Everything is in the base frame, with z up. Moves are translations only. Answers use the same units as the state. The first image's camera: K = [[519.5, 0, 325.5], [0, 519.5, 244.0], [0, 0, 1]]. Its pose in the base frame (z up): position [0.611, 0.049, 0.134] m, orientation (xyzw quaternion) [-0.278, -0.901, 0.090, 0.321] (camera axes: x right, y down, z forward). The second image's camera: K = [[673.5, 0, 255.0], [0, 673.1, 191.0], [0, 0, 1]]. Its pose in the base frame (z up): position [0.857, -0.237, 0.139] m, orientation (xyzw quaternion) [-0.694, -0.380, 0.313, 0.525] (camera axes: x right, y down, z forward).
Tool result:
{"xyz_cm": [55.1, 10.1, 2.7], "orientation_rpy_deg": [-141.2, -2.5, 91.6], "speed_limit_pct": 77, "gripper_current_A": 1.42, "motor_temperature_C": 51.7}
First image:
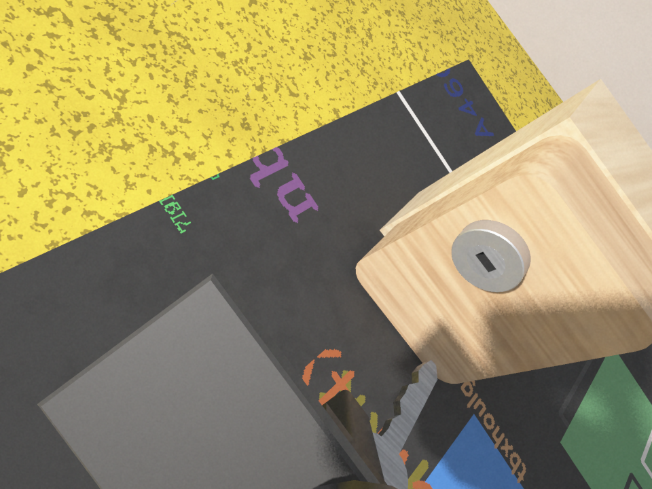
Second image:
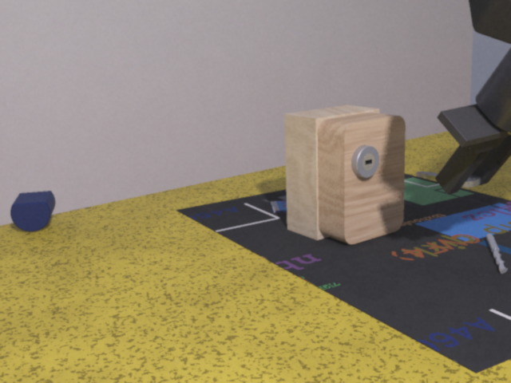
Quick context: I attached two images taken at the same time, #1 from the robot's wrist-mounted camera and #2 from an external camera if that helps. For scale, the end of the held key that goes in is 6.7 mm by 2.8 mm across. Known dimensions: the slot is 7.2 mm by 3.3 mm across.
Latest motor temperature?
51.7 C
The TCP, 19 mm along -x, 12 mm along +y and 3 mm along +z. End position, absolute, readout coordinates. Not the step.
[53.2, 11.3, 3.0]
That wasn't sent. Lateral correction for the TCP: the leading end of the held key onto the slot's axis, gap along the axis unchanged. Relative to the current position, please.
[0.1, -0.6, 0.3]
